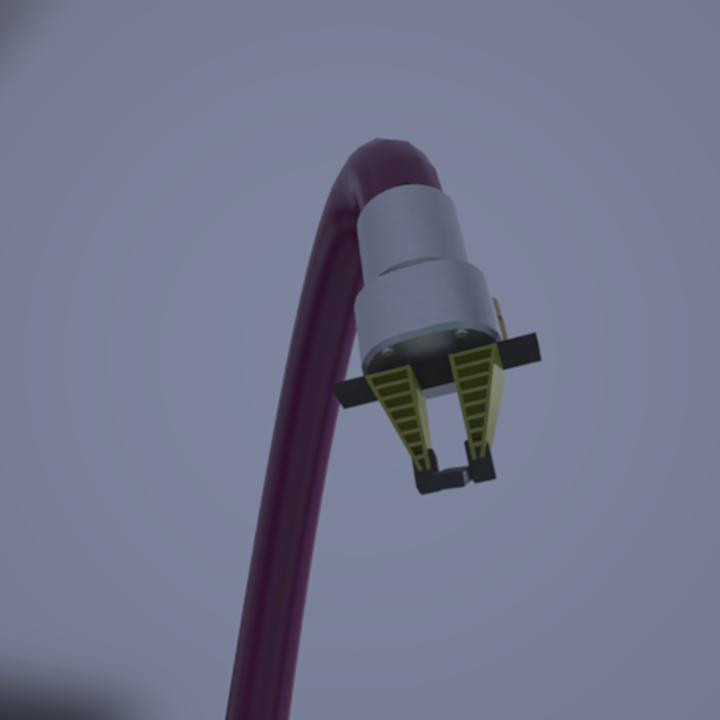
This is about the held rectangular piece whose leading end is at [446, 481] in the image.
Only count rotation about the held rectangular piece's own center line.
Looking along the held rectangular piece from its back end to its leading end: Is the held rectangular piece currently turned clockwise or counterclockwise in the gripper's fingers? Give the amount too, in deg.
4.8° counterclockwise
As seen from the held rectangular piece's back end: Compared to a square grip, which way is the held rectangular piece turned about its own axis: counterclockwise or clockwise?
Counterclockwise
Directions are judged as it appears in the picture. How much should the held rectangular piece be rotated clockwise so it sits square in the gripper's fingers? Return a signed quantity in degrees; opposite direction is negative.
-4.8
